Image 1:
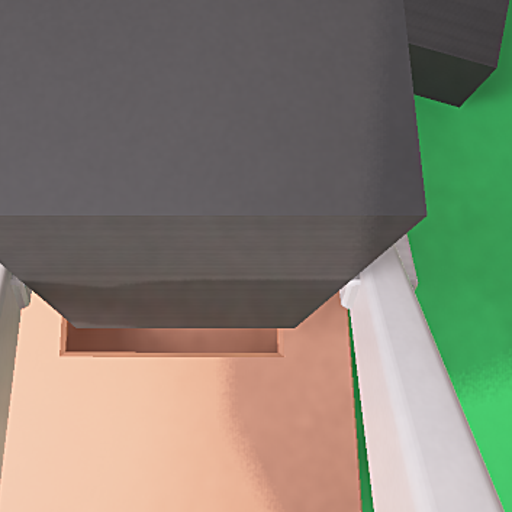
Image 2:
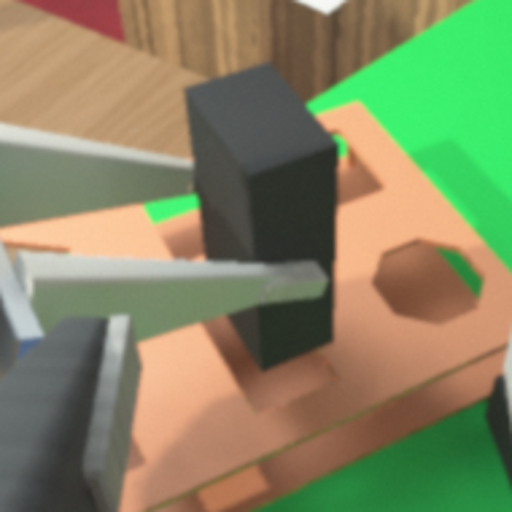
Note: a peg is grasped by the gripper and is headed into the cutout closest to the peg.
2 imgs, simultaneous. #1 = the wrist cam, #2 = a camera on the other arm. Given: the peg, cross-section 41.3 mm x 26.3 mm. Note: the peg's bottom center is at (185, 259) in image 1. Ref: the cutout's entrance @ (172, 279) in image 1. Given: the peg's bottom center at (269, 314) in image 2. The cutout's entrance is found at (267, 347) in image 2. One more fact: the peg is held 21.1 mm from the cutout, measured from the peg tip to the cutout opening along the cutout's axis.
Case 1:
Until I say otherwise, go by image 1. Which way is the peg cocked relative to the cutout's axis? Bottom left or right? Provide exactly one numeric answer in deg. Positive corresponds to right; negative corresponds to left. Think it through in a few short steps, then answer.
Bottom at (185, 259)
50 mm back along its center line: (185, 183)
If it were straight, that would be at (196, 184)
The difference has a component of 10.8 px left
At about 7.54 px/mm, that's 10.8 / 7.54 = 1.4 mm
Its top leans asin(1.4 / 50) = 2° that way, so its bottom points right
Final answer: 2
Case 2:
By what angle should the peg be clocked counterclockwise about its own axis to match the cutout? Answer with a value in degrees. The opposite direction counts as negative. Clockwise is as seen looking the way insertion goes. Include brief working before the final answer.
Across its bottom, its midline runs from (79, 259) to (291, 259)
Matched to the cutout, that would run from (79, 259) to (291, 259)
So it's rolled about 0°
Final answer: 0
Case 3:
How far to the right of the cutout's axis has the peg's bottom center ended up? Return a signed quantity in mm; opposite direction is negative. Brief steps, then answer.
Bottom at (185, 259), cutout at (172, 279)
Gap along the axis ≈ 21.1 mm
Pushed straight in, it lands at (182, 278)
Its miss has a component of 9.9 px right
Scale that way ≈ 4.53 px/mm
Offset = 9.9 / 4.53 = 2.2 mm
Final answer: 2.2
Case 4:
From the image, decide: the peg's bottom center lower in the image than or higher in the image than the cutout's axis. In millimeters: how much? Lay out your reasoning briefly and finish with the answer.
Bottom at (185, 259), cutout at (172, 279)
Gap along the axis ≈ 21.1 mm
Pushed straight in, it lands at (182, 278)
Its miss has a component of 1.4 px toward the top of the picture
Scale that way ≈ 4.51 px/mm
Offset = 1.4 / 4.51 = 0.3 mm
Final answer: 0.3 mm higher
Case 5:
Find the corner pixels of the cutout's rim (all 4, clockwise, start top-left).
(71, 211), (274, 212), (279, 352), (64, 351)
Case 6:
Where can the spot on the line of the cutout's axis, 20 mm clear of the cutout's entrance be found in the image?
(174, 262)
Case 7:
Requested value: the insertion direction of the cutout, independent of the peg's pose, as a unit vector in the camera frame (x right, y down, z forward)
[-0.03, 0.34, 0.94]
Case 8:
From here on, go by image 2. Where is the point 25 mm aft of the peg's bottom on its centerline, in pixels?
(266, 263)
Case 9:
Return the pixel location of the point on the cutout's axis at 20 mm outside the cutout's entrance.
(265, 312)
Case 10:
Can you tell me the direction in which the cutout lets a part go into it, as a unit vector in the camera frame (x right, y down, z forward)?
[-0.02, 0.64, 0.77]
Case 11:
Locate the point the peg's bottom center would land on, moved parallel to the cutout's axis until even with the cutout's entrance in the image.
(271, 351)
